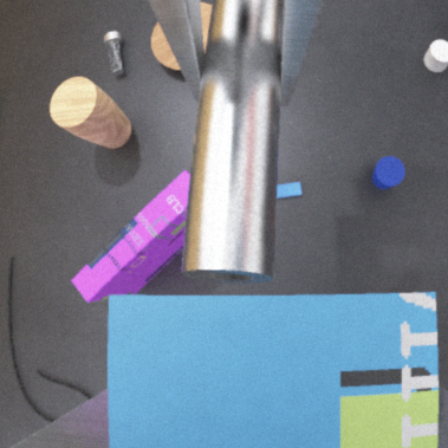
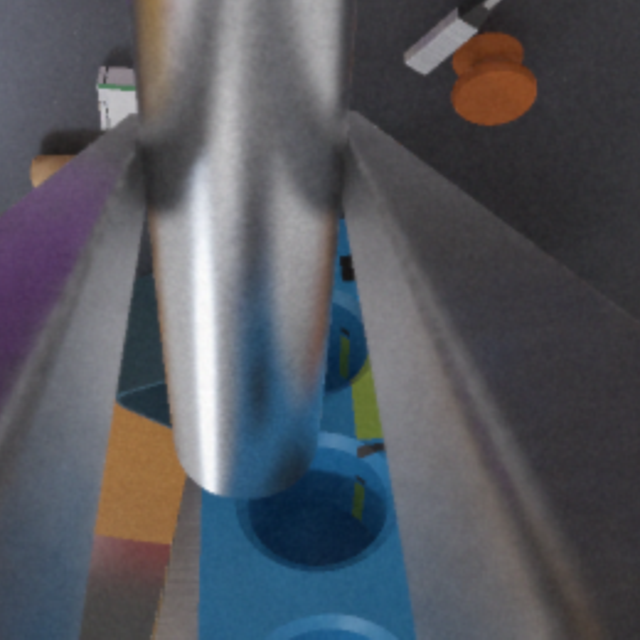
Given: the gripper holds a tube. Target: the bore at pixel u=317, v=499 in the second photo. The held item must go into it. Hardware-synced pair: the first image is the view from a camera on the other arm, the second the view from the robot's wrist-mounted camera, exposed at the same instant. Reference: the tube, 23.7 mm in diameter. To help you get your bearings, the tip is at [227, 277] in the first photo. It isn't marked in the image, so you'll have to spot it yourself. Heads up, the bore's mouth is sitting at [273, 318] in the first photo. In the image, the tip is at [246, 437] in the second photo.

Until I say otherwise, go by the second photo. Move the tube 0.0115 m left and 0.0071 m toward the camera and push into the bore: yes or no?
No. That move goes the wrong way. Swing the tube's back end 3 deg left, pivoting on its tip. Shift the tube 0.0115 m right and 0.0071 m toward the camera. Then slide it straight in.
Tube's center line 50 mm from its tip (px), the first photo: [239, 104]
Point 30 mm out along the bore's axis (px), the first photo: [272, 196]
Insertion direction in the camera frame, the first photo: [0.01, 0.98, -0.20]
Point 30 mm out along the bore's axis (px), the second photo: [319, 409]
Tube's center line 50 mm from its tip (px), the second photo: [244, 236]
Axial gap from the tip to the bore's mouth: 0.0109 m
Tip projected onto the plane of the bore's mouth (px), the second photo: [249, 468]
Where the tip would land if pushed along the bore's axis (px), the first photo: [227, 319]
